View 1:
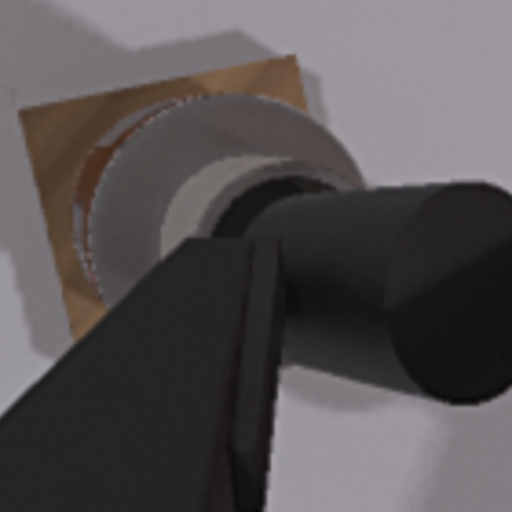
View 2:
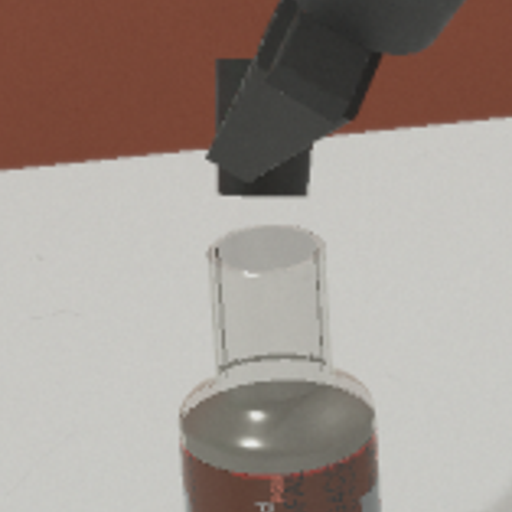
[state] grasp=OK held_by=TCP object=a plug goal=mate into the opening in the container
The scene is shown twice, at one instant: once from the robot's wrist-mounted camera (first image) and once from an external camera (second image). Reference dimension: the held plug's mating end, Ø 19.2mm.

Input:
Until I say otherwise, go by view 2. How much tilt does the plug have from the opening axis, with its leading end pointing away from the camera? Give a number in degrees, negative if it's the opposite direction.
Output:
-22
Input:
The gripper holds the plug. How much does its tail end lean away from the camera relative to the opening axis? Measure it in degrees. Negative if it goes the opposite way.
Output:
22
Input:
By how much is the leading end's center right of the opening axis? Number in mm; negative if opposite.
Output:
-0.1
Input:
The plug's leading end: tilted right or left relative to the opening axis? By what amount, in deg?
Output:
Left, 6°
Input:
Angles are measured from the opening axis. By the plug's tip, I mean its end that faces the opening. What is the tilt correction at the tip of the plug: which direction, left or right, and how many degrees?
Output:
Right, 6°
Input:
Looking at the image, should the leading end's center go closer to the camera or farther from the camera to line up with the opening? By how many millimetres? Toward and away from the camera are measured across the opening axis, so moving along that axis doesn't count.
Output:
Farther, 1.5 mm
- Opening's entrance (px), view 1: (293, 264)
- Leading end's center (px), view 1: (303, 279)
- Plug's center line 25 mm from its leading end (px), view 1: (463, 293)
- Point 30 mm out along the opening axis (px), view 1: (361, 295)
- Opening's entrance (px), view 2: (266, 248)
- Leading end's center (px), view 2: (262, 195)
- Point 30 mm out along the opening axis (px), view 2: (257, 107)
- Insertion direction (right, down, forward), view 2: [0.06, 0.91, 0.40]
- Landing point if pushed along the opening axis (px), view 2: (266, 251)
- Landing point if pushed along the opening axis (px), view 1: (280, 268)
